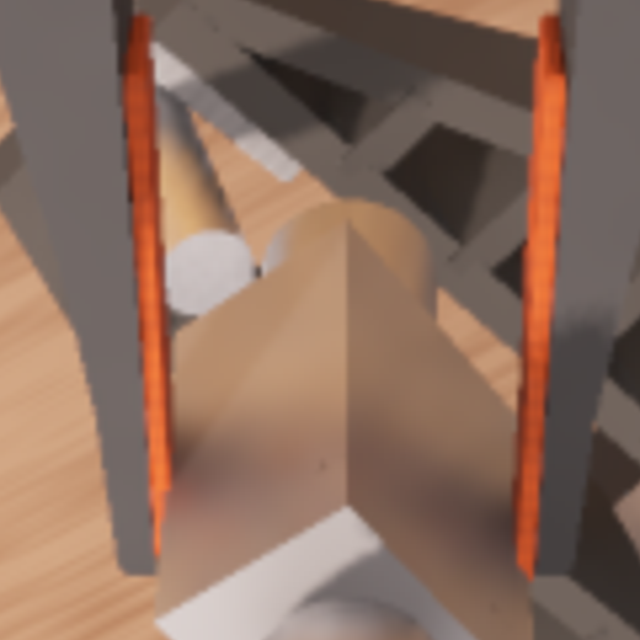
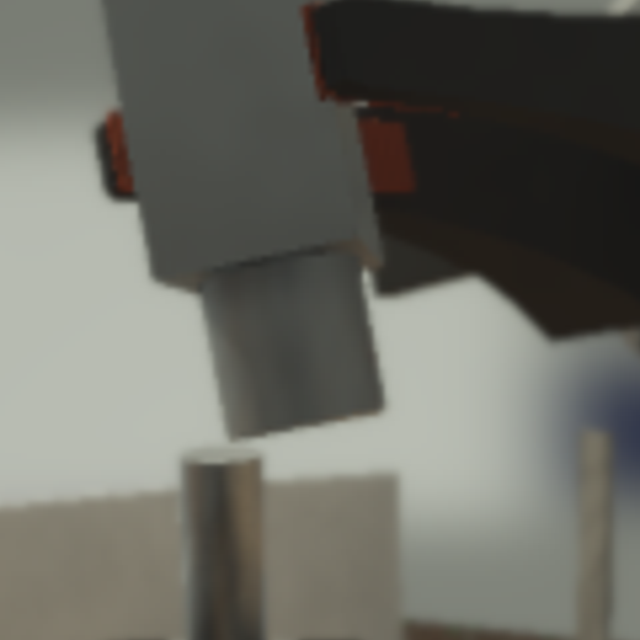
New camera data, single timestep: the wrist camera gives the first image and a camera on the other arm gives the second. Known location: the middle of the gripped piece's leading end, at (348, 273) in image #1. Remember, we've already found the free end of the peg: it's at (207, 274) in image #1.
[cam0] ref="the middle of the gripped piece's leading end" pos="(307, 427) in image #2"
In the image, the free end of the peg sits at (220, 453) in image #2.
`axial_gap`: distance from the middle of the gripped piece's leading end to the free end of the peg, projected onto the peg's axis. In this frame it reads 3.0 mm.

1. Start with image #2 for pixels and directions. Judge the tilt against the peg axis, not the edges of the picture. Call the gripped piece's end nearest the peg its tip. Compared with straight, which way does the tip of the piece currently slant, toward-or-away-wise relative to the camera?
Toward the camera
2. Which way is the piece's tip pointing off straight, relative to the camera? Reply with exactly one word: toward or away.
toward
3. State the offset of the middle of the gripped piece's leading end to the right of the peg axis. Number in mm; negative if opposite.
6.2
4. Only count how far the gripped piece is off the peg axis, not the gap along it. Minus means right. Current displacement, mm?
-6.2 mm
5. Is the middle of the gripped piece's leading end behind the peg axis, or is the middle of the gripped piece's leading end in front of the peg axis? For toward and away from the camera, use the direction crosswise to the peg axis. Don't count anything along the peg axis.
in front
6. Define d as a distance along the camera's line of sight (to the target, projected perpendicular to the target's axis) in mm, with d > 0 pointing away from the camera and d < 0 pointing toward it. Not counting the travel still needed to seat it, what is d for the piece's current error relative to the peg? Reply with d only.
-6.0
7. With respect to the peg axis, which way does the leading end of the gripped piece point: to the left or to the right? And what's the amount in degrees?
10 degrees right
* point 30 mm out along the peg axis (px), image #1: (327, 568)
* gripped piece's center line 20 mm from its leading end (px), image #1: (348, 468)
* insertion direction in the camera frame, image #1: [-0.26, -0.72, 0.65]
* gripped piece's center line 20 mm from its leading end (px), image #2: (254, 144)
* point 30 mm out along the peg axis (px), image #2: (215, 38)
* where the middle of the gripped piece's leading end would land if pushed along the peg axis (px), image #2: (308, 470)
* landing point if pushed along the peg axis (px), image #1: (336, 248)
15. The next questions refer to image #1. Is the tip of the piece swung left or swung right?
It's swung right.
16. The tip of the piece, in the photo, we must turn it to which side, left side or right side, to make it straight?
left
